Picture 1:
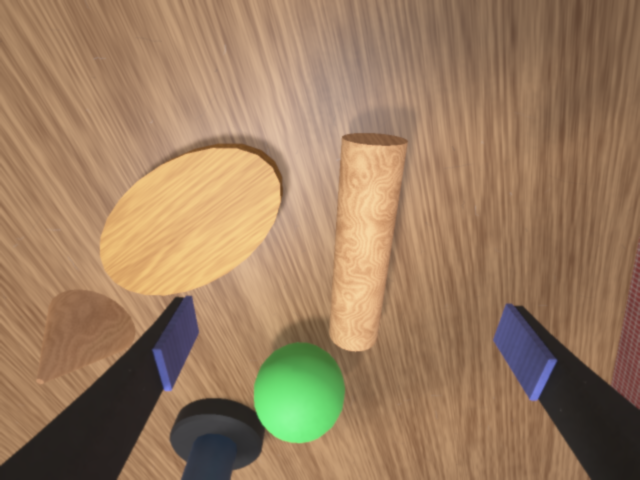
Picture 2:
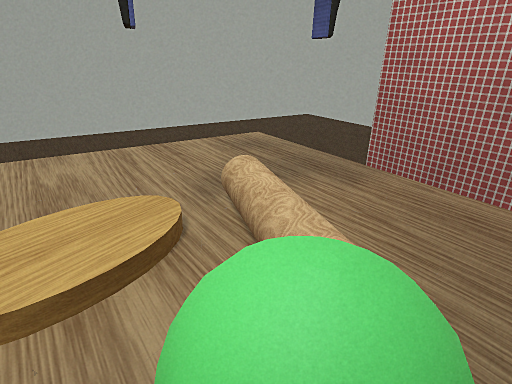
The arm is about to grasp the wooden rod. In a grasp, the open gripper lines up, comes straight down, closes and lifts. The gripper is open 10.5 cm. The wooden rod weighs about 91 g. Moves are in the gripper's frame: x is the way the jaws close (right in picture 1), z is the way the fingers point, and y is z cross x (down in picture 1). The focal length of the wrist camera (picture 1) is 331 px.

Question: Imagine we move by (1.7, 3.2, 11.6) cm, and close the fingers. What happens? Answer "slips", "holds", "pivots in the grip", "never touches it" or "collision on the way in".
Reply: holds
